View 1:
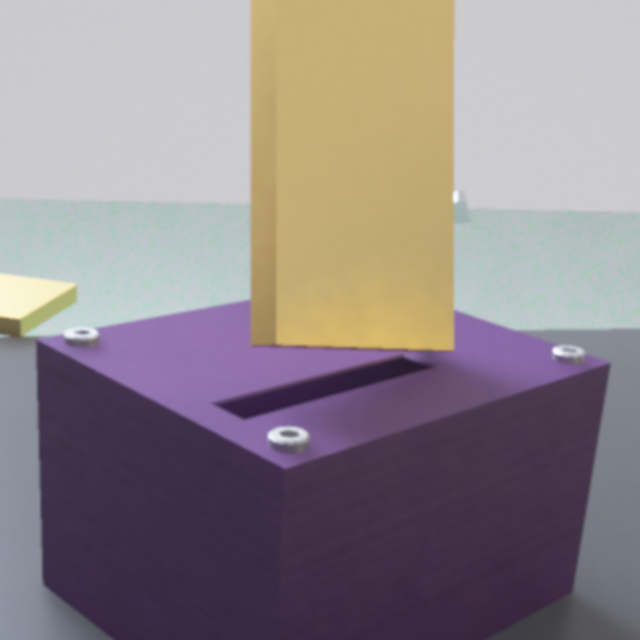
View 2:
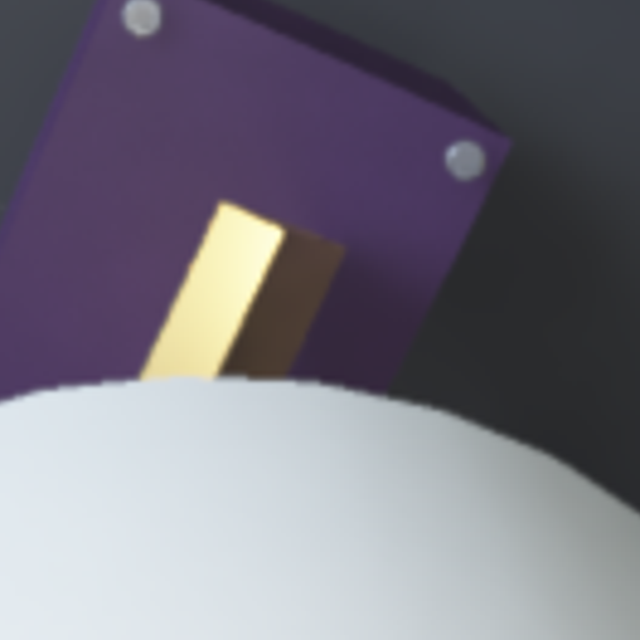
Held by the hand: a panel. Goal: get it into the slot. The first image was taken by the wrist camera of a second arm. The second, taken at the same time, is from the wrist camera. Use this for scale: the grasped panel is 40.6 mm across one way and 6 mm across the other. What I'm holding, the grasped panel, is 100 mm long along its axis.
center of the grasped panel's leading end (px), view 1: (359, 349)
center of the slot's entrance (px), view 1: (331, 383)
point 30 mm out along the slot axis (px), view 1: (344, 198)
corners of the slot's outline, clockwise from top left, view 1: (213, 403), (403, 354), (434, 366), (244, 418)
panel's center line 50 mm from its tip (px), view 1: (359, 40)
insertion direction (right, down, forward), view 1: [-0.08, 0.93, 0.36]
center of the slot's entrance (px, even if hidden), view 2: (251, 382)
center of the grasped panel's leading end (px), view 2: (270, 362)
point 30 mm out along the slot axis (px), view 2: (268, 464)
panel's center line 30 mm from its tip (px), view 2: (247, 375)
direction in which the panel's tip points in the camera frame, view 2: [0.17, -0.02, 0.99]
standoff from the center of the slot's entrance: 4.8 mm
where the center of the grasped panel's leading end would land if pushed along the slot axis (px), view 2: (268, 351)
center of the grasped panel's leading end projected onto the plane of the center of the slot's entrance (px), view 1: (356, 377)
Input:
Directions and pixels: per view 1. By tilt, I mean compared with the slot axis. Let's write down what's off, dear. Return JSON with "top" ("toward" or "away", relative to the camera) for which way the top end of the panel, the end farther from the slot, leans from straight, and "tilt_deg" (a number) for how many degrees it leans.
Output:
{"top": "away", "tilt_deg": 20.2}
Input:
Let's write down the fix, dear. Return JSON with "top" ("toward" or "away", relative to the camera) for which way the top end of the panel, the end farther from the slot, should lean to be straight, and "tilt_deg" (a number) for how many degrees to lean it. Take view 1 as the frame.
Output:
{"top": "toward", "tilt_deg": 20.2}
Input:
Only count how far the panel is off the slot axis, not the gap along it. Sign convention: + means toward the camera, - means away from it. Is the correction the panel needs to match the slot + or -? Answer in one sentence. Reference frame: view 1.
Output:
The correction is +.
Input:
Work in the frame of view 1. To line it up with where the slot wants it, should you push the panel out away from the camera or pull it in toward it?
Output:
Pull in
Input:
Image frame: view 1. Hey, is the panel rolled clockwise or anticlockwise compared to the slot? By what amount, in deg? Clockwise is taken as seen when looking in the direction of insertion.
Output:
clockwise, 0.3 degrees
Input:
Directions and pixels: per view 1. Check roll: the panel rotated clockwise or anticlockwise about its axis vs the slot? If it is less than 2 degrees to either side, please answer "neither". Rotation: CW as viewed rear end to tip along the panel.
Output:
neither
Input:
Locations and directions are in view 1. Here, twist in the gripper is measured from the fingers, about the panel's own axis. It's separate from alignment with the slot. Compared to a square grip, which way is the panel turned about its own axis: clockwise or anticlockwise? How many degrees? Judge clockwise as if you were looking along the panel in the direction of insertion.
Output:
clockwise, 27.0 degrees
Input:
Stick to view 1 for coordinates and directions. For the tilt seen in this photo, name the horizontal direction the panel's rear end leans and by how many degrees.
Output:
Left, 4.3°
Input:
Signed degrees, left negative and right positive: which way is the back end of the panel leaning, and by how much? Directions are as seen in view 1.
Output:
-4.3°
